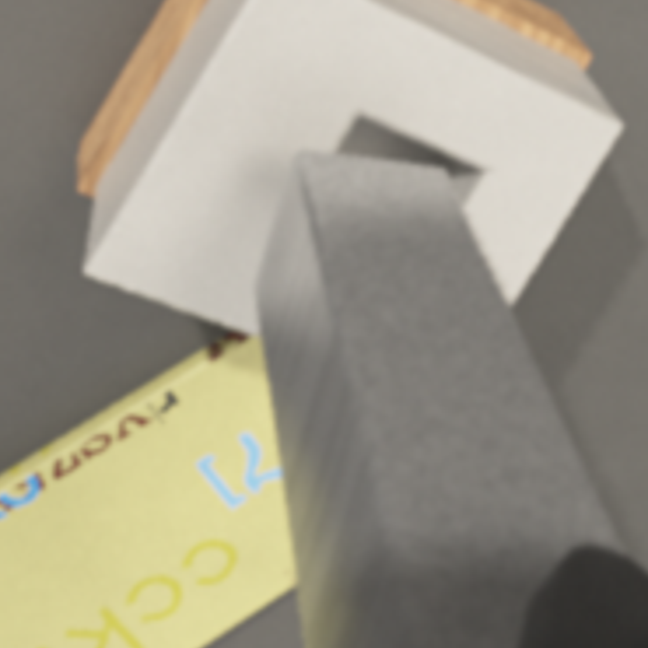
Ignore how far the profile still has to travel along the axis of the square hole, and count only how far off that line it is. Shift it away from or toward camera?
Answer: Away
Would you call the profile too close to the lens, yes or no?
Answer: Yes
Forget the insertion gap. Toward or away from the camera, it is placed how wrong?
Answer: Too much toward the camera
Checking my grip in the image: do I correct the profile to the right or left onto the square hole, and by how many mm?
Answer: Right, 4.8 mm
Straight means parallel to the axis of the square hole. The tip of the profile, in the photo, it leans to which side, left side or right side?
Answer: left
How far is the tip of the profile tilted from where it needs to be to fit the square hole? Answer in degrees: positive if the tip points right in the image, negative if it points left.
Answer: -2°
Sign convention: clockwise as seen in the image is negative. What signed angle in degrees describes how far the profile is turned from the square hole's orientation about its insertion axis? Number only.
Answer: 15
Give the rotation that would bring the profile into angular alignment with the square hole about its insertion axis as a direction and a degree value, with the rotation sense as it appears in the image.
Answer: clockwise 15 deg
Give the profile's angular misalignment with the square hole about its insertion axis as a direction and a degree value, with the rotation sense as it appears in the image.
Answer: anticlockwise 15 deg
